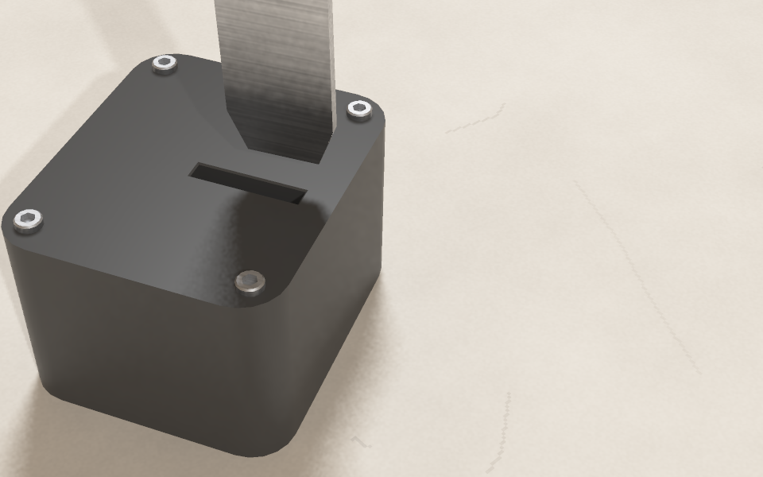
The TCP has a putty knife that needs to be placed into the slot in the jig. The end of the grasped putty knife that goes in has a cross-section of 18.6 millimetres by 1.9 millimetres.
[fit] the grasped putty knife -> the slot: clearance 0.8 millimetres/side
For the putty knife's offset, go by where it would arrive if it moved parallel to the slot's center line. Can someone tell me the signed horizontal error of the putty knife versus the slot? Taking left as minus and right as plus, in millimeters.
+6.5 mm
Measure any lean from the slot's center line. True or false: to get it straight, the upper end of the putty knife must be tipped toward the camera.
False
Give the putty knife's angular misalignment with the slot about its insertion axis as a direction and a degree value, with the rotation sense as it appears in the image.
anticlockwise 2 deg
